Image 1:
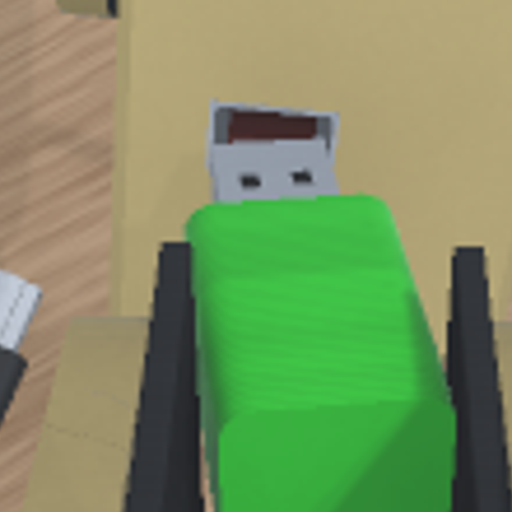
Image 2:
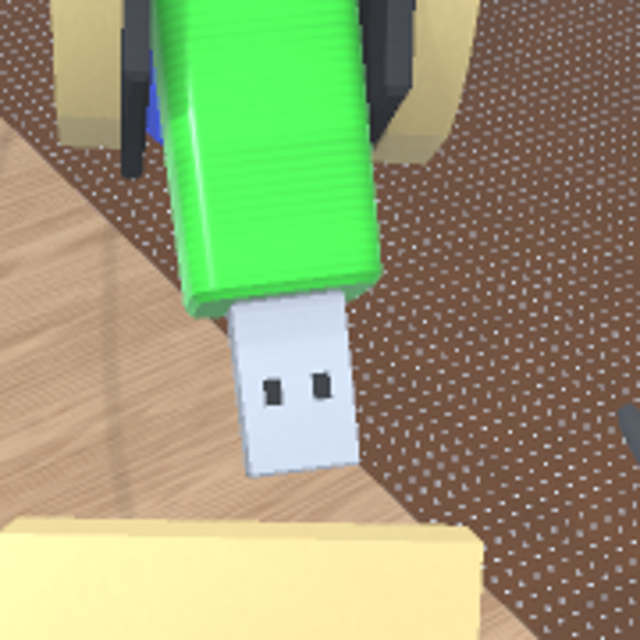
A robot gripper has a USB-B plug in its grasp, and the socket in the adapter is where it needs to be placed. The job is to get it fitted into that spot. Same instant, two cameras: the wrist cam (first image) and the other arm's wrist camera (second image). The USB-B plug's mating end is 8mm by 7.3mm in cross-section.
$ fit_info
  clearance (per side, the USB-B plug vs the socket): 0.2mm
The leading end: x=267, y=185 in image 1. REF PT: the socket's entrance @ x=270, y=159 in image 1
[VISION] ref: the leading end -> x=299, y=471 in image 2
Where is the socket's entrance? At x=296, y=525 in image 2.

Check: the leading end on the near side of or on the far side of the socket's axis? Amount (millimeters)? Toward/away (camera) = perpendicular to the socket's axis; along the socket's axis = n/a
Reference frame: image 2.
Near side, 0.1 mm
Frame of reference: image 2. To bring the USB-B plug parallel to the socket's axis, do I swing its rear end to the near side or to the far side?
Far side
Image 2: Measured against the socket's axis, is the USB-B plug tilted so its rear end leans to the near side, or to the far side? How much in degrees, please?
Near side, 3 deg
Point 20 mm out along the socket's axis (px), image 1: x=261, y=320
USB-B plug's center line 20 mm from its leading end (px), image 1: x=303, y=344
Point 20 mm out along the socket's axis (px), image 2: x=303, y=241
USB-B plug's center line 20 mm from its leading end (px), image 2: x=267, y=181
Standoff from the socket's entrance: 3.9 mm
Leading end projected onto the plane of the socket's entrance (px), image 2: x=298, y=525
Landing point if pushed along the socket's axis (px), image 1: x=268, y=157
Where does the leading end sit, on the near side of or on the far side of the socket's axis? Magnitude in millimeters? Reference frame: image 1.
Near side, 0.1 mm
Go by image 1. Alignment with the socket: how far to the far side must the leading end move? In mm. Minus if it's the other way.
+0.1
